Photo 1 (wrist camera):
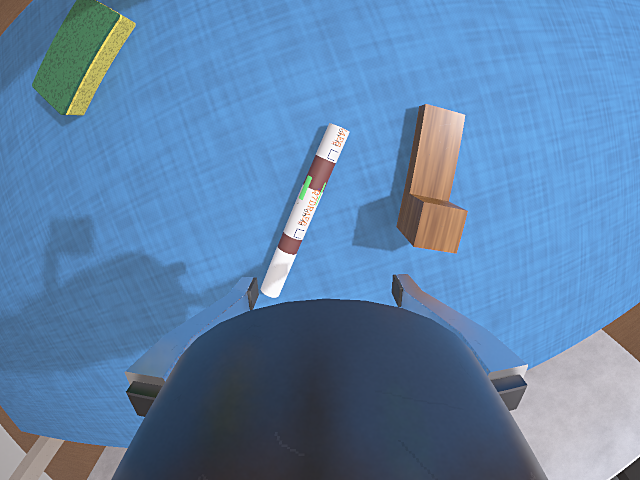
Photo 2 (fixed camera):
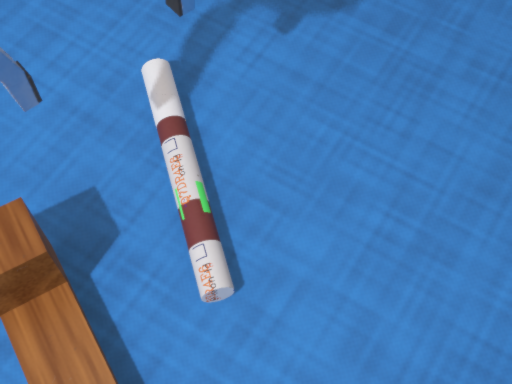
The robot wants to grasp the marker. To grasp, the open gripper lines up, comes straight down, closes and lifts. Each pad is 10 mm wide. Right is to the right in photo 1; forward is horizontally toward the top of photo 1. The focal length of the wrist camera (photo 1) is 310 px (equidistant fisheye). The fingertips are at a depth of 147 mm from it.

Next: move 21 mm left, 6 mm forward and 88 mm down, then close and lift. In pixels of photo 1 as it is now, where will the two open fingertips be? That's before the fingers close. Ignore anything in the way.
(253, 226) and (340, 224)

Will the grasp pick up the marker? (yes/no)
no

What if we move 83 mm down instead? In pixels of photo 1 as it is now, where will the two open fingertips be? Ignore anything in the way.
(279, 236) and (368, 235)

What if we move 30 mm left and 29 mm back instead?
(208, 332) and (328, 334)
